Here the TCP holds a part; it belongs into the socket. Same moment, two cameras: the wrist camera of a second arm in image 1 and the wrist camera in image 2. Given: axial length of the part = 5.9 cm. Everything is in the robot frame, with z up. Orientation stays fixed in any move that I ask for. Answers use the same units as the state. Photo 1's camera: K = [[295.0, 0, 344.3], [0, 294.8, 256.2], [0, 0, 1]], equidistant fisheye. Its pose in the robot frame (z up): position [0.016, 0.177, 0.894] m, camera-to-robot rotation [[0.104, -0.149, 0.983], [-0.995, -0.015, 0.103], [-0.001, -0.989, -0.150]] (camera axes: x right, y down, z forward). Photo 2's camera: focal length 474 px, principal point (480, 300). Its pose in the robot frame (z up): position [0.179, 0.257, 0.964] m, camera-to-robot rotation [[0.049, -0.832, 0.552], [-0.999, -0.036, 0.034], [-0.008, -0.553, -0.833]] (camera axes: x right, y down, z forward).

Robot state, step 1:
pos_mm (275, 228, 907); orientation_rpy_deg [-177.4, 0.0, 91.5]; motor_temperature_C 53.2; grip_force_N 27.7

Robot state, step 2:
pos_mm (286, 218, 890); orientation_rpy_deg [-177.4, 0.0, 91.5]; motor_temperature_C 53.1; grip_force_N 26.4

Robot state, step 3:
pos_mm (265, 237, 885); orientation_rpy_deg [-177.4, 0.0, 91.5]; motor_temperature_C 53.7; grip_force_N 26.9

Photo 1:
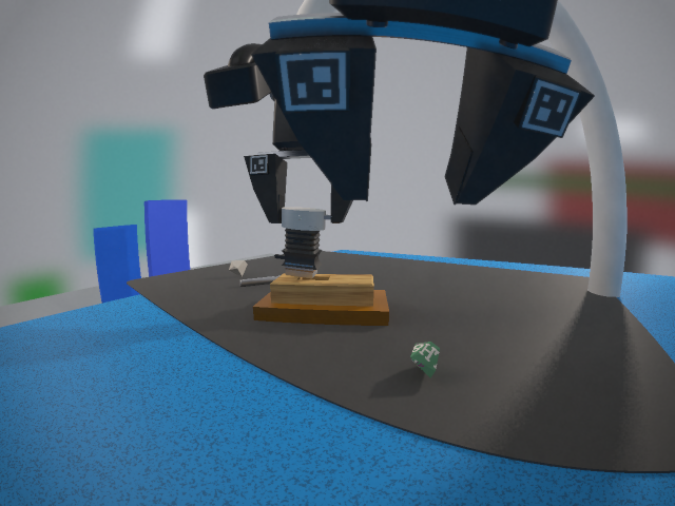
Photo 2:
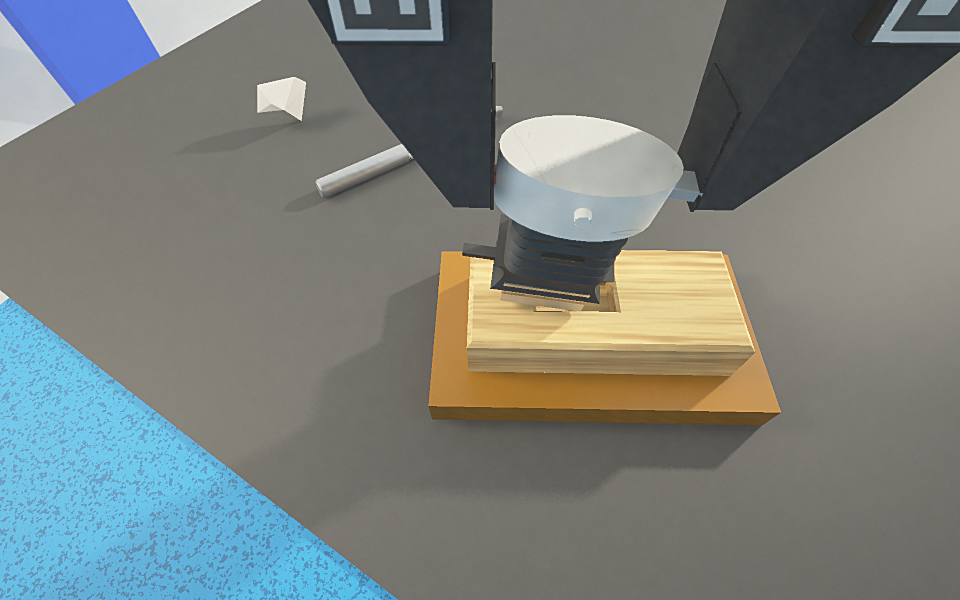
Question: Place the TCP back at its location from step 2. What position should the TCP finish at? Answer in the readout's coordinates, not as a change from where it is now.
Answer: (286, 218, 890)
